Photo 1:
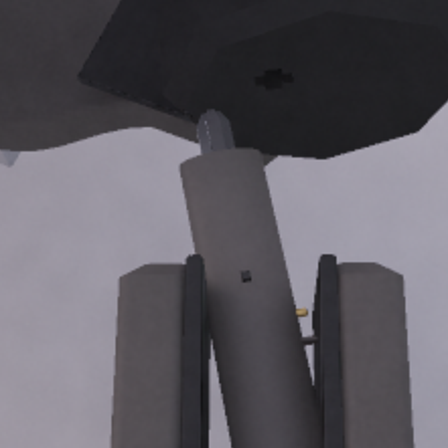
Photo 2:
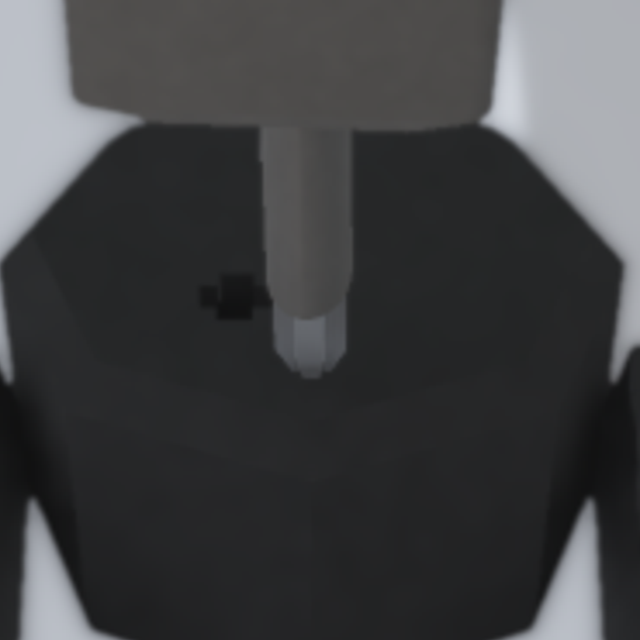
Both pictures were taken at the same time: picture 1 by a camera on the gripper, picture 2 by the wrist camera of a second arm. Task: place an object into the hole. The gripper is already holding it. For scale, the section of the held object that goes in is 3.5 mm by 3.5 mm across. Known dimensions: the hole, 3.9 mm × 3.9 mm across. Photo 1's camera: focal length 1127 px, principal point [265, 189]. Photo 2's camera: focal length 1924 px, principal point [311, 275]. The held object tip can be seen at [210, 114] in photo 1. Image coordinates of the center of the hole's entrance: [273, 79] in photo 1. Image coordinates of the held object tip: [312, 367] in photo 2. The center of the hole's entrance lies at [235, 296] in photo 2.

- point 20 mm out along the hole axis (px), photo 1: [295, 255]
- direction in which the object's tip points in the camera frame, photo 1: [-0.20, -0.87, 0.45]
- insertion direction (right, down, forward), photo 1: [-0.10, -0.89, 0.44]
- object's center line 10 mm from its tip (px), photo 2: [307, 191]
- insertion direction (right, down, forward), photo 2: [0.00, 0.79, 0.61]
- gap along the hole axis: 1 mm
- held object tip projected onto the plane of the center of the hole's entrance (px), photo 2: [312, 383]
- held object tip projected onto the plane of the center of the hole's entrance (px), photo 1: [209, 105]

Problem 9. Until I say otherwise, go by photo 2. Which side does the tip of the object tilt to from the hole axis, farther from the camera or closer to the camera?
closer

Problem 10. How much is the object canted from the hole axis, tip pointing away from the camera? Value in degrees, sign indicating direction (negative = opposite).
-5.6

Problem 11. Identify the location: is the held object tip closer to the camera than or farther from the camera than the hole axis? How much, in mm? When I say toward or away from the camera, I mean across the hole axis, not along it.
closer, 7 mm

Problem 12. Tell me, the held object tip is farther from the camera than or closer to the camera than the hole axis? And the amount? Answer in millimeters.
closer, 7 mm

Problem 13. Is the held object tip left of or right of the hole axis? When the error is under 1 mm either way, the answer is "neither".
right

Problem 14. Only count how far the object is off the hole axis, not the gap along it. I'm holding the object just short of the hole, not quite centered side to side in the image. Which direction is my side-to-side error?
Rightward.

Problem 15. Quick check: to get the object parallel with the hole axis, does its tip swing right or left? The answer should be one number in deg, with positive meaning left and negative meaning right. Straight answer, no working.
1.0
